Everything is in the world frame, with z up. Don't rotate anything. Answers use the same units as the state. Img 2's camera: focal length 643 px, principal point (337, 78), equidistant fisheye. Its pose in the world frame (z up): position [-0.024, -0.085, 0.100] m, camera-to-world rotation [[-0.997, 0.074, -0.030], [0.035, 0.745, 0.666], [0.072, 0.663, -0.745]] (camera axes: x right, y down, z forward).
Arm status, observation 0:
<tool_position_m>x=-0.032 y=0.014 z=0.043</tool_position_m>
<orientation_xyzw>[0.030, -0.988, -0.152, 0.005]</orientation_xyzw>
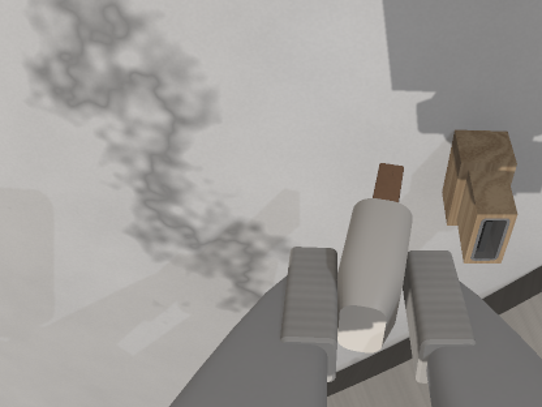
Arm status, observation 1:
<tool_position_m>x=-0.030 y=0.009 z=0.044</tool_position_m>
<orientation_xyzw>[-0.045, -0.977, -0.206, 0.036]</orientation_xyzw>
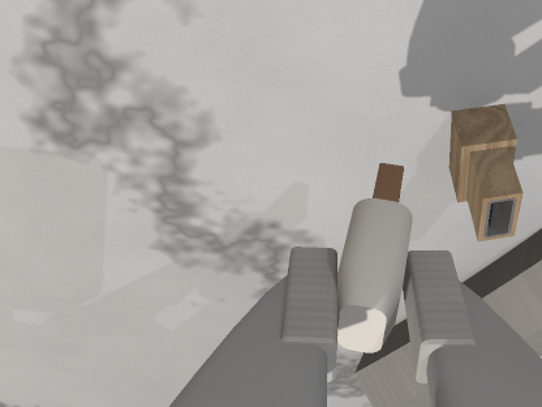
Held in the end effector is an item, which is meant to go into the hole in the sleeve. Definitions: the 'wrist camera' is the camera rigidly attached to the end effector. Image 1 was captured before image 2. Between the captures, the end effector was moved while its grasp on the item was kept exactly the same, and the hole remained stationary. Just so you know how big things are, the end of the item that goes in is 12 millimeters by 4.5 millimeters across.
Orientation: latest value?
[-0.045, -0.977, -0.206, 0.036]
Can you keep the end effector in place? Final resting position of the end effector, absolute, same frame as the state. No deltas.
x=-0.030 y=0.009 z=0.044
